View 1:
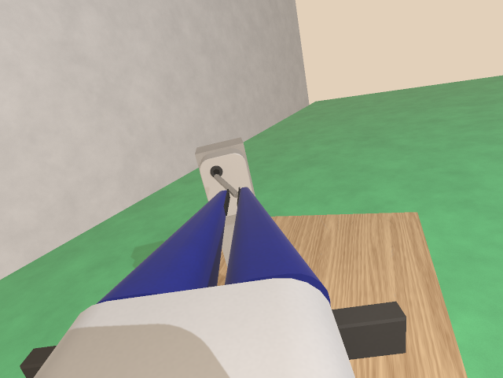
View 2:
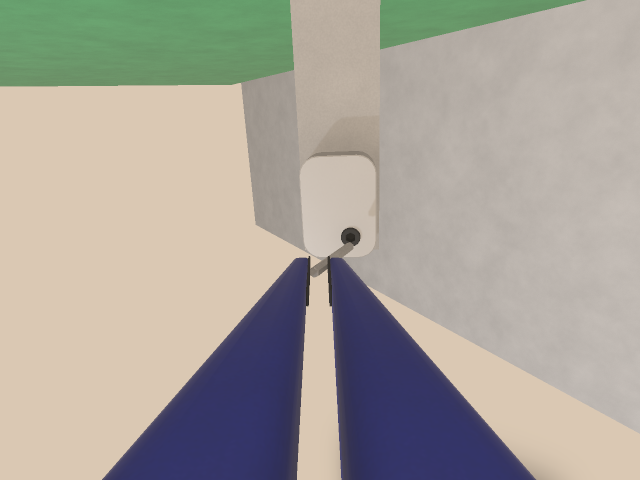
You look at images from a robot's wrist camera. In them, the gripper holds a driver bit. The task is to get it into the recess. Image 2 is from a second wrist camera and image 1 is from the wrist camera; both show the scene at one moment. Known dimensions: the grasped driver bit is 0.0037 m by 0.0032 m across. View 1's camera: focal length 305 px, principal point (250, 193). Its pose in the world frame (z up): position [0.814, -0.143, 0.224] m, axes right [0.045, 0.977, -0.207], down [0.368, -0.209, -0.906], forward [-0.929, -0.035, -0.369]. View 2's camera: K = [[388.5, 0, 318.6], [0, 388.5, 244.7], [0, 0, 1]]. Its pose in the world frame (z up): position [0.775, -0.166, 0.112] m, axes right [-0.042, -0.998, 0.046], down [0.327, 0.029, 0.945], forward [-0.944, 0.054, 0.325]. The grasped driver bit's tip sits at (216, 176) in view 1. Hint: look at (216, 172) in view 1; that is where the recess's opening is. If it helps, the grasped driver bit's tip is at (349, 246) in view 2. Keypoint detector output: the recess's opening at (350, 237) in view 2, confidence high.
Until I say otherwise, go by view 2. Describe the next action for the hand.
Tilt the driver bit's back end 18° right and 3° away from the camera, pivoting on its tip. Twist it 3° counterclockwise, as seen from its back end. Then guide it straight in.
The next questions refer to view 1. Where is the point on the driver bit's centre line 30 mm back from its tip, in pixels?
(233, 191)
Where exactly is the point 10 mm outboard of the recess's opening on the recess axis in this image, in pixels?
(216, 176)
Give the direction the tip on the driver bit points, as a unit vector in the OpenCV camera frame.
[-0.41, -0.33, 0.85]
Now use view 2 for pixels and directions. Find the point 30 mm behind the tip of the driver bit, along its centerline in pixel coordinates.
(320, 267)
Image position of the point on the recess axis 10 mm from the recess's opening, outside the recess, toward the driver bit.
(349, 245)
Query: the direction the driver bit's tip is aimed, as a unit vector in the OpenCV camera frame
[0.40, -0.24, 0.88]
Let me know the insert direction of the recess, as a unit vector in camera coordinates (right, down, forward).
[0.10, -0.33, 0.94]
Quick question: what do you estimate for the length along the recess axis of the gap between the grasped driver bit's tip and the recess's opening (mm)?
10.6 mm
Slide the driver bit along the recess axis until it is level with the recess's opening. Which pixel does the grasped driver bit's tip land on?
(350, 238)
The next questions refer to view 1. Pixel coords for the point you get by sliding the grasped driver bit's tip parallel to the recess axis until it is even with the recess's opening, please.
(216, 171)
